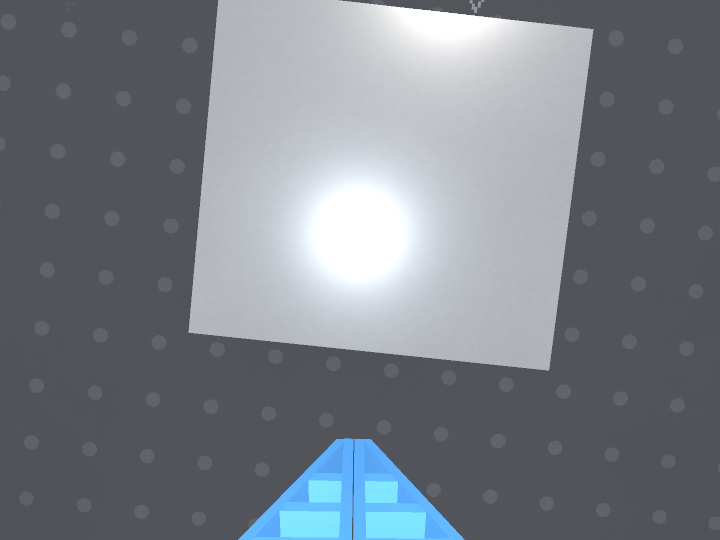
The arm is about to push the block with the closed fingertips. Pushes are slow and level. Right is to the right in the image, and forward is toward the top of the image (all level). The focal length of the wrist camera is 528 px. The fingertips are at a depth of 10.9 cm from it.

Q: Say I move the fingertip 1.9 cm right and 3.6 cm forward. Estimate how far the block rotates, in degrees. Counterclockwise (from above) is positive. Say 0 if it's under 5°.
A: 18

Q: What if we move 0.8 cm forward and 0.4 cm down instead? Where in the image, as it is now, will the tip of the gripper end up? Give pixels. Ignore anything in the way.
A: (353, 410)

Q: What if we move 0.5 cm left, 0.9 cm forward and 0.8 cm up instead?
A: (329, 427)

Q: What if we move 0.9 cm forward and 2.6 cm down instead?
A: (354, 378)
